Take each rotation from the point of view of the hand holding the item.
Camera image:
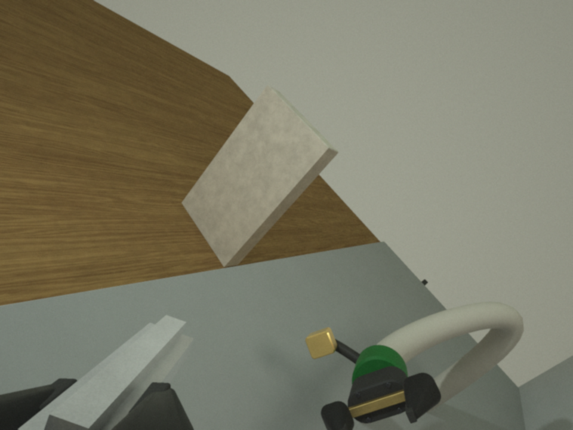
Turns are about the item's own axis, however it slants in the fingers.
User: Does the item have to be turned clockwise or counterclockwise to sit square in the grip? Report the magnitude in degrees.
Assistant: Counterclockwise, 17°

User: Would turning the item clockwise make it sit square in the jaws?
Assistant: No
